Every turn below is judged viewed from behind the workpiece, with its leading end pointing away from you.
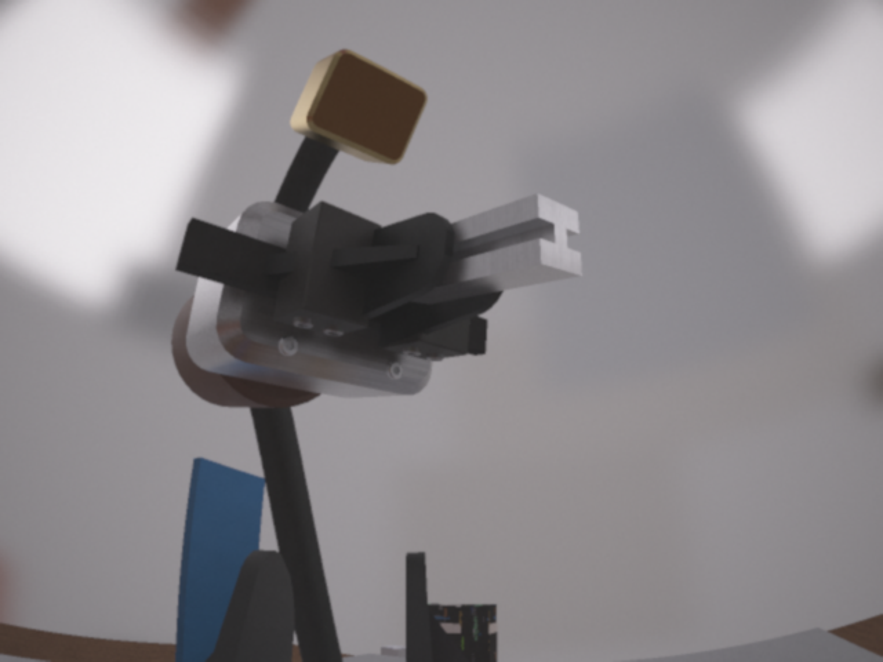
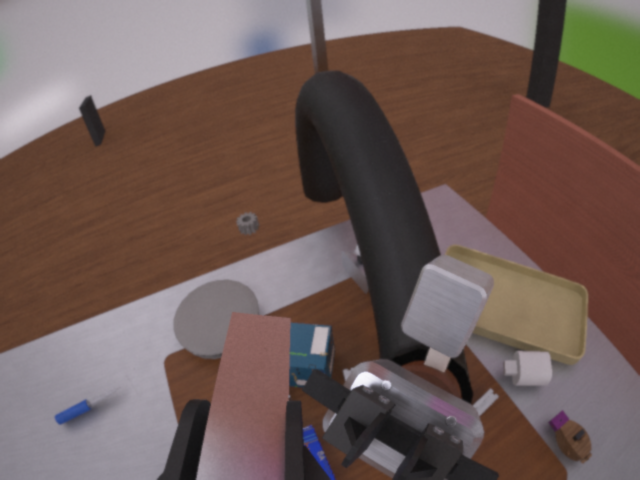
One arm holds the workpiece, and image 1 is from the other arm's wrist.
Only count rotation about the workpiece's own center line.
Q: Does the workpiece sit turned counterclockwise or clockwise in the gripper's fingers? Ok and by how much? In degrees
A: 9° clockwise
